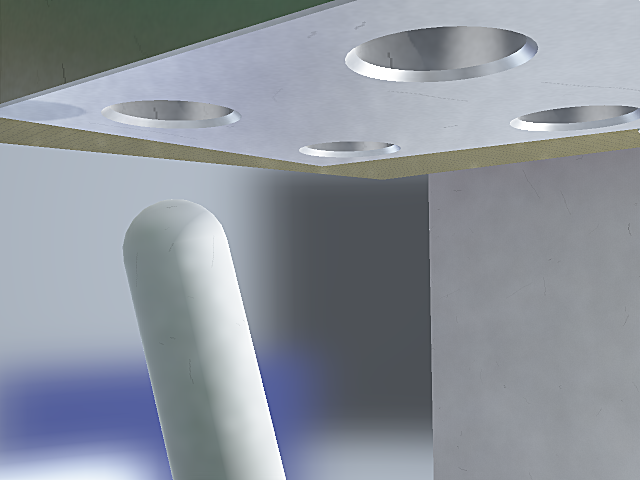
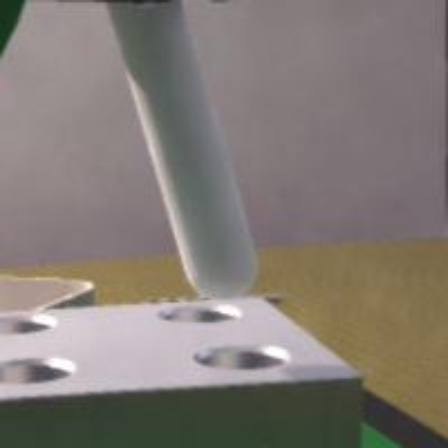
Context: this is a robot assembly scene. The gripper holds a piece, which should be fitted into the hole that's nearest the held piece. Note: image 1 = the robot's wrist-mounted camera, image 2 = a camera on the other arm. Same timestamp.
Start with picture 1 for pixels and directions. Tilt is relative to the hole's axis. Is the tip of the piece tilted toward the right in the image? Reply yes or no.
no

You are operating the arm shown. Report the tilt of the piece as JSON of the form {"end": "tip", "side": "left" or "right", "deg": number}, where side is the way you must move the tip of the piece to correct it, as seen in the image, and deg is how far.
{"end": "tip", "side": "right", "deg": 12}

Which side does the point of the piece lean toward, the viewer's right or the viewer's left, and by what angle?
The viewer's left, 12°

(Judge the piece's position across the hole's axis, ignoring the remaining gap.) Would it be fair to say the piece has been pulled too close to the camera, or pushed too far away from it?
pulled

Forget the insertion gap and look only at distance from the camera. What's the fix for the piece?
Move it away from the camera.

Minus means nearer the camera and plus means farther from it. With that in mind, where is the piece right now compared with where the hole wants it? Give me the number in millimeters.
-4.8 mm

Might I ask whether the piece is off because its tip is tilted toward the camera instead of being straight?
No

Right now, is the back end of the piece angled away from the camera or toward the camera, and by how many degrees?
Toward the camera, 8 degrees

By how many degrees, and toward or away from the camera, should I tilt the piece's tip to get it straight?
8 degrees, toward the camera.

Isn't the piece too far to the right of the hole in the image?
No

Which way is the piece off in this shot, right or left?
It's off to the left.

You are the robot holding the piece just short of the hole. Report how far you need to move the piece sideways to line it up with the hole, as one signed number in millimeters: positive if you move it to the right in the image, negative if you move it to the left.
+1.1 mm
